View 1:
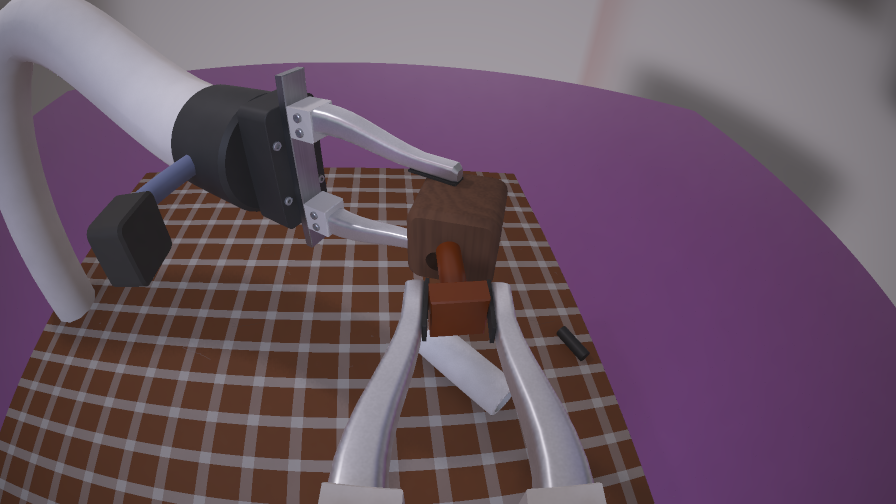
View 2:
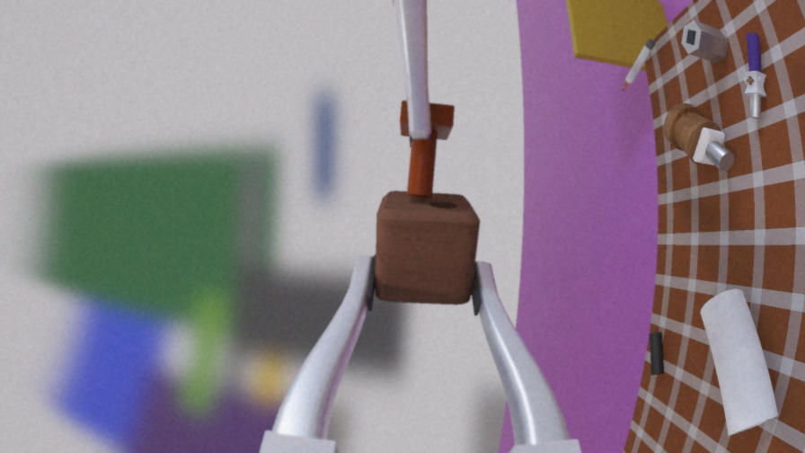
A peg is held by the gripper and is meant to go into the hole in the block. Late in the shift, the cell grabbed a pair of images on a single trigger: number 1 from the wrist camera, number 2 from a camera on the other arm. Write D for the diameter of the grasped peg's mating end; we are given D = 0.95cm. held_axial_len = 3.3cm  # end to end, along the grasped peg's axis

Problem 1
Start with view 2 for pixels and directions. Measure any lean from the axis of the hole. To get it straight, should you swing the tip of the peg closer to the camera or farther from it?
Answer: farther

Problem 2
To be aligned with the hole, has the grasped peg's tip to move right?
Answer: yes

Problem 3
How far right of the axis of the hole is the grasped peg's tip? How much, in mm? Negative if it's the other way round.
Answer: -8.8

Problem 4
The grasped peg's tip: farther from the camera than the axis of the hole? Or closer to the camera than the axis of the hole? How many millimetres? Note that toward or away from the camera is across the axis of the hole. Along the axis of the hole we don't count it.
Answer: 3.7 mm farther

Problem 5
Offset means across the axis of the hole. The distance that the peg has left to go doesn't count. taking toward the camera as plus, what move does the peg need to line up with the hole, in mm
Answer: +3.7 mm

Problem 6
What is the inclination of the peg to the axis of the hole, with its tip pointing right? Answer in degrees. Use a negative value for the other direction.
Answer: -1
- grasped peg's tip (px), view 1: (448, 250)
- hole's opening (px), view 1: (437, 261)
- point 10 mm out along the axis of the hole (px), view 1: (431, 279)
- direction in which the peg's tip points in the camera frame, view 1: [-0.11, -0.69, 0.72]
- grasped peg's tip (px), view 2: (419, 195)
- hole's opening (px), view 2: (443, 205)
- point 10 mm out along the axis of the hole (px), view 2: (445, 177)
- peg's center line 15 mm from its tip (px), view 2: (423, 155)
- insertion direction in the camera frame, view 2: [-0.04, 0.95, 0.30]
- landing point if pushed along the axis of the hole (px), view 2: (419, 200)
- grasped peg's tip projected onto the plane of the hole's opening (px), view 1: (449, 247)
